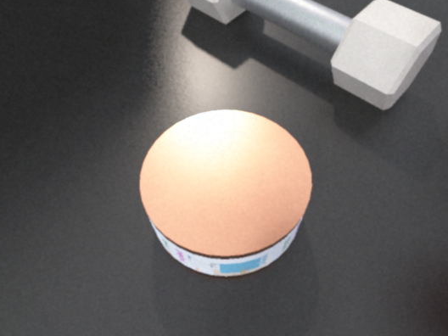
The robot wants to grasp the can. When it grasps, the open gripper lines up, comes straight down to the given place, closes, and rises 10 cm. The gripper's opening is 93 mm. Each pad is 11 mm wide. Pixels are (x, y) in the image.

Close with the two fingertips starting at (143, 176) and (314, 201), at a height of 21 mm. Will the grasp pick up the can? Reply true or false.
true
